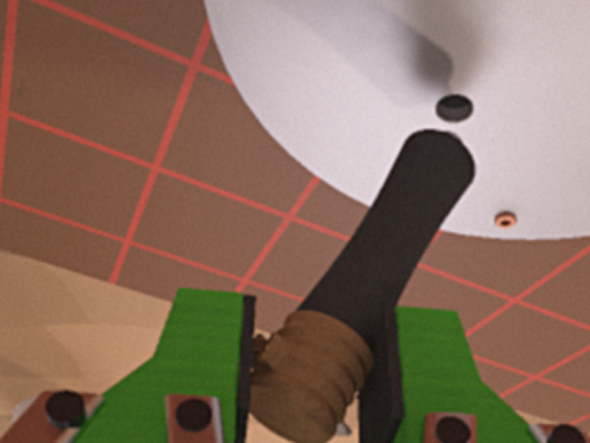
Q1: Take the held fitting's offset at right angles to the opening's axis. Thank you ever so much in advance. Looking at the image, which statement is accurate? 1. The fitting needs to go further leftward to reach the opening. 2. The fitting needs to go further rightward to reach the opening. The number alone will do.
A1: 2

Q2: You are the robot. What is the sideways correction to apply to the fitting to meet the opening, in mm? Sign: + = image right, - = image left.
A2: +0.7 mm

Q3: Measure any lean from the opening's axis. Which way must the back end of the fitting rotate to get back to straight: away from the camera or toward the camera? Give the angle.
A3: Away from the camera, 8°

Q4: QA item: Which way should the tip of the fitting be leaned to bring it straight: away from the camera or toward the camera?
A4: The tip should be leaned 8° toward the camera.

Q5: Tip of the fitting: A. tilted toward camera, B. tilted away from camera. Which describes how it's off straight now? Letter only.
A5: B

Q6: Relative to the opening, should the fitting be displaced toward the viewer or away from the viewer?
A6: Toward the viewer

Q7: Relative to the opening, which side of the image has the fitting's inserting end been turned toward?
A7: Right
